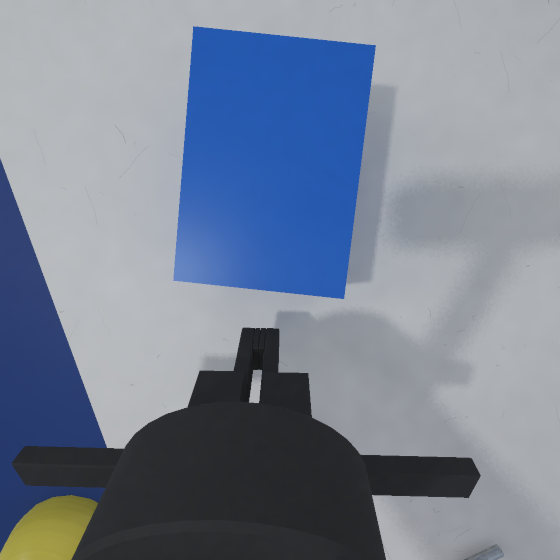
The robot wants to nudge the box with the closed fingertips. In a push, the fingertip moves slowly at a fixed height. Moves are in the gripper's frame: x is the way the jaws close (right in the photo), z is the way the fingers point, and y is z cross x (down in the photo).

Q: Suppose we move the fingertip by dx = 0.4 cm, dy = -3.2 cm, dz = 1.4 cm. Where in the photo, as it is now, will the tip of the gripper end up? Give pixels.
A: [271, 263]

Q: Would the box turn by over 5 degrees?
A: No
